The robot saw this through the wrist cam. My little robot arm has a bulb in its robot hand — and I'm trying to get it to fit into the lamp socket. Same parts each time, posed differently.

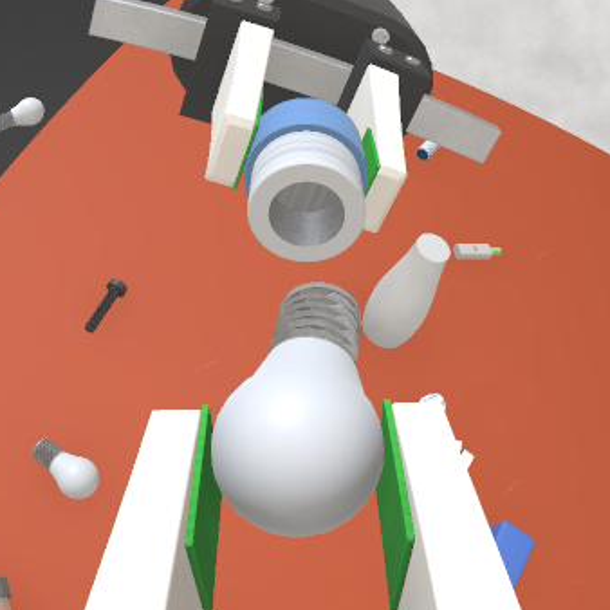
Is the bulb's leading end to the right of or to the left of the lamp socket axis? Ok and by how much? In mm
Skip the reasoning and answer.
Right, 1.8 mm
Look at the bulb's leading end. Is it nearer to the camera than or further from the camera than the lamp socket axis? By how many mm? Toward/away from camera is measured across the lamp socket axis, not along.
Further, 2.1 mm

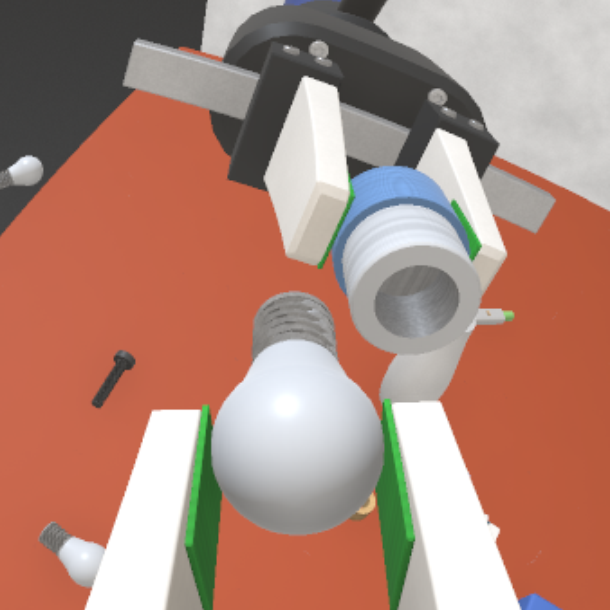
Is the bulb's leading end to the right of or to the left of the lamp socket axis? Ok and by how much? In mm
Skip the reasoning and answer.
Left, 18.7 mm
